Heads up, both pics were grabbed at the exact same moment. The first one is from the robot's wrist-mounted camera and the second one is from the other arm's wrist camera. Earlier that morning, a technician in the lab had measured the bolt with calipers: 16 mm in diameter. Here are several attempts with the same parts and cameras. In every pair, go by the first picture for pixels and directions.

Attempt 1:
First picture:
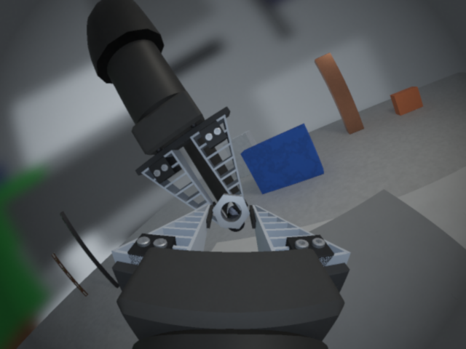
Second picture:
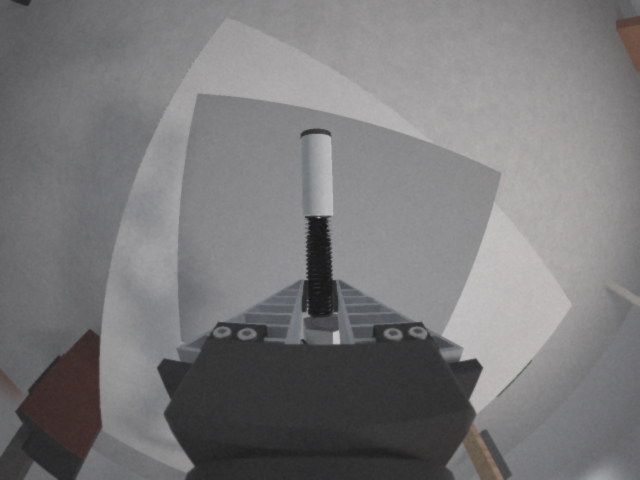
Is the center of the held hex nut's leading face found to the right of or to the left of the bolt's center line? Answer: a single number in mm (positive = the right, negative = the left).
-4

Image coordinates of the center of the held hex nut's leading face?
(231, 209)

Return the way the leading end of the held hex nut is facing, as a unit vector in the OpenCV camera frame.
[-0.01, 0.02, 1.00]

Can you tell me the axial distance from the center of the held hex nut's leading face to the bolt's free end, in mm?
0 mm

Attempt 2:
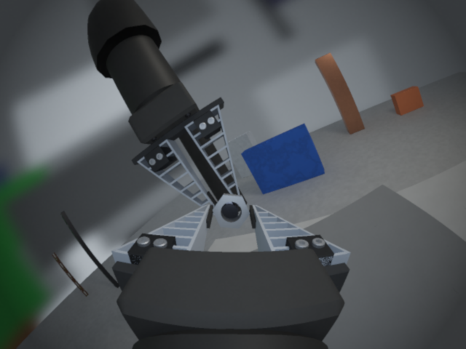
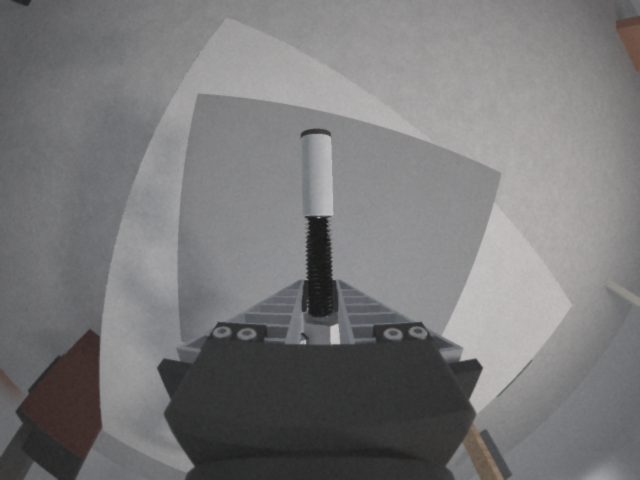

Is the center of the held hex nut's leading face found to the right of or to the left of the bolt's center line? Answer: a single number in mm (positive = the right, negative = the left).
2

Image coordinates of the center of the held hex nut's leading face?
(231, 209)

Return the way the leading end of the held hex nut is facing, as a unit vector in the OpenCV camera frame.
[-0.01, 0.01, 1.00]

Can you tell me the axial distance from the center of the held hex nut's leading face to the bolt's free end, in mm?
1 mm
